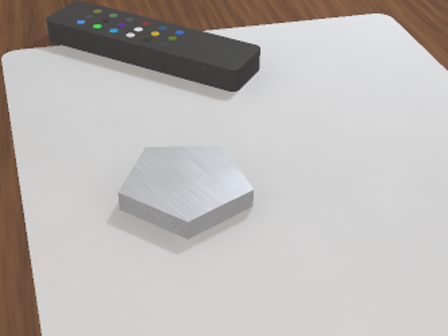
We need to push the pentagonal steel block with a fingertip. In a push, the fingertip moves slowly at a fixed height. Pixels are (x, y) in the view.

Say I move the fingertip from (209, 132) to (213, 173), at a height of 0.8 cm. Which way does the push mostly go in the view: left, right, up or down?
down

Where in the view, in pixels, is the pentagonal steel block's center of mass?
(186, 186)

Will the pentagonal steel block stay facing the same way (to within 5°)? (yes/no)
no
